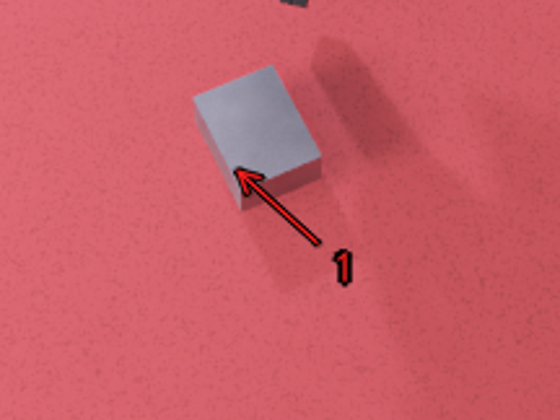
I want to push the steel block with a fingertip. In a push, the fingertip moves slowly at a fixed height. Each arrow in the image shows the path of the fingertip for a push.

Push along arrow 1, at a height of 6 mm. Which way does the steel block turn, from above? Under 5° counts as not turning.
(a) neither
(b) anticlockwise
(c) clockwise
c
